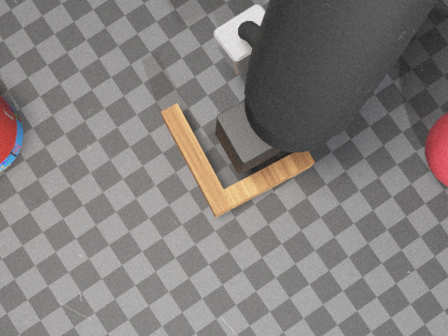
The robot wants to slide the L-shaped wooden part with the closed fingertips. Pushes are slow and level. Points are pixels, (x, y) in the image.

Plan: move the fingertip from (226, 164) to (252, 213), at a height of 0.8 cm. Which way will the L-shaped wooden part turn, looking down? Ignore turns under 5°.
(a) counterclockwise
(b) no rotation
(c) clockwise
b
